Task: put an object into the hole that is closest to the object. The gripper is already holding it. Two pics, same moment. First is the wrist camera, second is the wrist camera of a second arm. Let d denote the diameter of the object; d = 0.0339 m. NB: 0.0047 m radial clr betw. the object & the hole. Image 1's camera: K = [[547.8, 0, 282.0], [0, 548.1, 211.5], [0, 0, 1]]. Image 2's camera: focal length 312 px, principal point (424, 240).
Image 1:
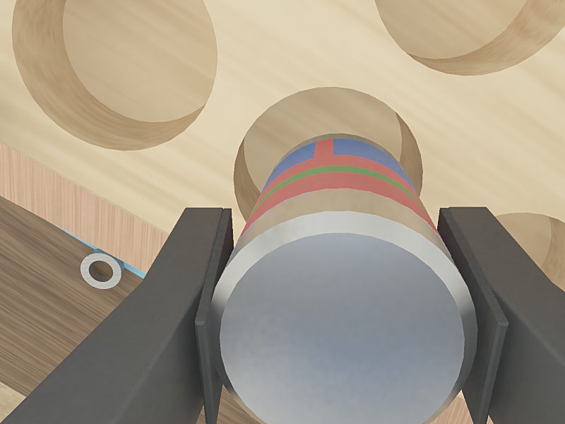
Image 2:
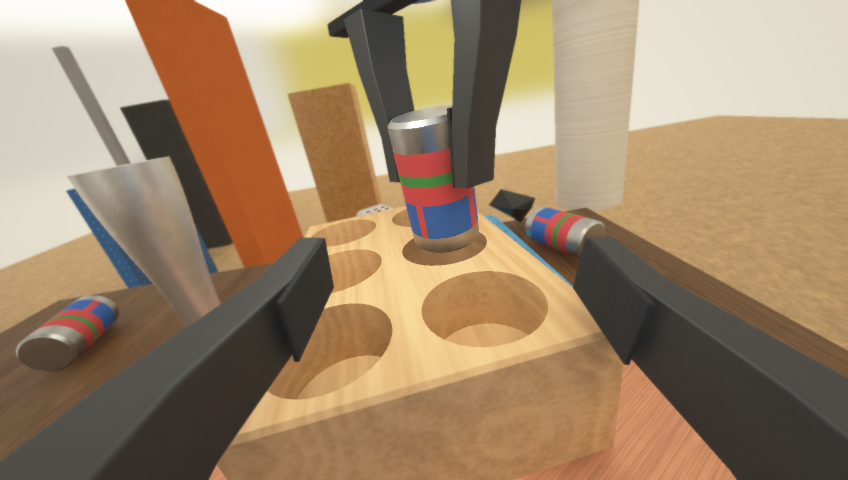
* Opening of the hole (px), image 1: (327, 182)
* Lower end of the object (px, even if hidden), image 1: (337, 205)
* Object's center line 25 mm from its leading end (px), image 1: (337, 243)
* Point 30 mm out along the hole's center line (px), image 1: (336, 238)
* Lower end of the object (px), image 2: (446, 236)
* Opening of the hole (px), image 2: (443, 244)
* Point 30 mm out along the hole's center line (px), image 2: (435, 187)
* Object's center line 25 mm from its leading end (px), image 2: (439, 192)
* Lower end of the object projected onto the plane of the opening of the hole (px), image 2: (447, 240)
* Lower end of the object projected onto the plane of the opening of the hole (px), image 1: (336, 202)
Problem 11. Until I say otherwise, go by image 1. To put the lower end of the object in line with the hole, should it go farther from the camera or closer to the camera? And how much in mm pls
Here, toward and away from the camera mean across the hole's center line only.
5.3 mm closer
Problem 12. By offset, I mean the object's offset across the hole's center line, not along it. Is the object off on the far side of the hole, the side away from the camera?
Yes
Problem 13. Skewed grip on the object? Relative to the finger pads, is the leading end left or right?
Right
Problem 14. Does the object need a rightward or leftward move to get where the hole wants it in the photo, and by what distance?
Leftward, 1.3 mm
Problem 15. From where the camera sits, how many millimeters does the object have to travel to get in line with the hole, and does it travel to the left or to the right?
1.3 mm, to the left
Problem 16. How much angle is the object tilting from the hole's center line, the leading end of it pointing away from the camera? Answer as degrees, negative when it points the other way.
6
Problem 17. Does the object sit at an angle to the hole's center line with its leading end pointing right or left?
Right
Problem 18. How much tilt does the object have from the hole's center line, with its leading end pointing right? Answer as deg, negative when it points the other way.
3
